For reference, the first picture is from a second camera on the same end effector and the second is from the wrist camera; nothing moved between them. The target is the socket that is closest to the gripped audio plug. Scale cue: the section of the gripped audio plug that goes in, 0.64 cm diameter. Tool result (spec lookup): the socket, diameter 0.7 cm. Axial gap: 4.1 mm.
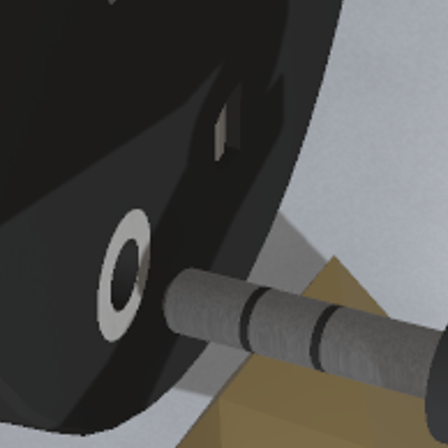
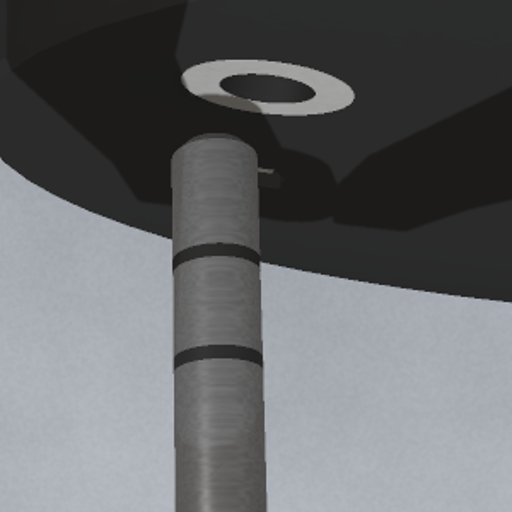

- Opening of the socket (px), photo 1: (124, 275)
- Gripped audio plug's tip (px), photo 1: (177, 298)
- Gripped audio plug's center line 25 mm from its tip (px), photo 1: (410, 358)
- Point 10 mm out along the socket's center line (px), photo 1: (230, 296)
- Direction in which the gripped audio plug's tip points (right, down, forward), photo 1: [-0.93, -0.23, 0.30]
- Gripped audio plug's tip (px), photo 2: (214, 147)
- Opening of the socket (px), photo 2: (267, 88)
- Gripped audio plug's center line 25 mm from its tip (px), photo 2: (220, 475)
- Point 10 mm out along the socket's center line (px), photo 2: (248, 226)
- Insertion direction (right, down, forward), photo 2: [0.13, -0.99, -0.03]
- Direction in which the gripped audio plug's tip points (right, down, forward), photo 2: [0.00, -0.97, 0.23]
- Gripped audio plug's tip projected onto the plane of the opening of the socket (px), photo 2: (221, 92)
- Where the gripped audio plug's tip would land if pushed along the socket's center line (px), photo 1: (134, 289)

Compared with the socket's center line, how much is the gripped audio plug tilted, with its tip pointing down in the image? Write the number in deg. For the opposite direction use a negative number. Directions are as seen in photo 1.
-3

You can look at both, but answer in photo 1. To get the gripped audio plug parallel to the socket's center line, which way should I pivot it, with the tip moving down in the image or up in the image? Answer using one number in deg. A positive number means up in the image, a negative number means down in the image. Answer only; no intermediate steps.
-3

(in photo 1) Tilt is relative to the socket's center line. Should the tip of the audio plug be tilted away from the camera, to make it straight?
No

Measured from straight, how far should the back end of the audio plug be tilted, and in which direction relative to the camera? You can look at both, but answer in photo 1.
17°, away from the camera

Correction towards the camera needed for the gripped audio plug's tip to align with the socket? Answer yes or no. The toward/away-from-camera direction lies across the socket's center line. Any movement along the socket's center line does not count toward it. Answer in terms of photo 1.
Yes

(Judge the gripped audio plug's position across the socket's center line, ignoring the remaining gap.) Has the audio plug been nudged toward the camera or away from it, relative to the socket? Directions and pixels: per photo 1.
Away from it

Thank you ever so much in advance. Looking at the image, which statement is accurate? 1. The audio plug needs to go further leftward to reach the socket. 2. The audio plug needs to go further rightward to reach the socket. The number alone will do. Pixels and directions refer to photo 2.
2

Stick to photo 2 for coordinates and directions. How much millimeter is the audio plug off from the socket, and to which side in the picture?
3 mm to the left
